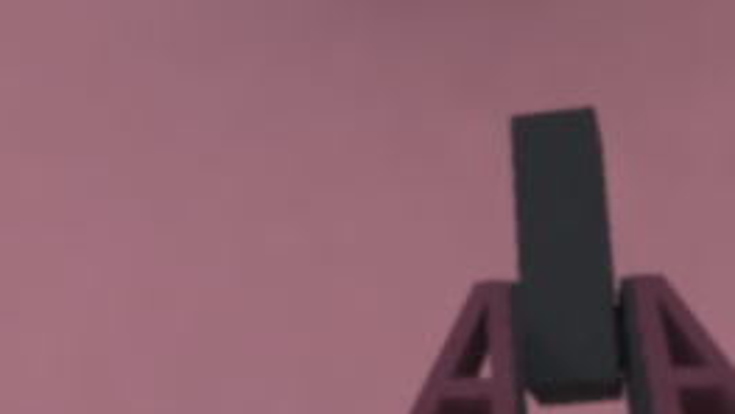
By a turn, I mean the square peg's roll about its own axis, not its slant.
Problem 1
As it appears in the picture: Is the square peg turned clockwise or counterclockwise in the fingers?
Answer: Counterclockwise
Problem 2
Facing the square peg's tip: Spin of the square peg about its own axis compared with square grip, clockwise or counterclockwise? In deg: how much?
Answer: Clockwise, 10 degrees
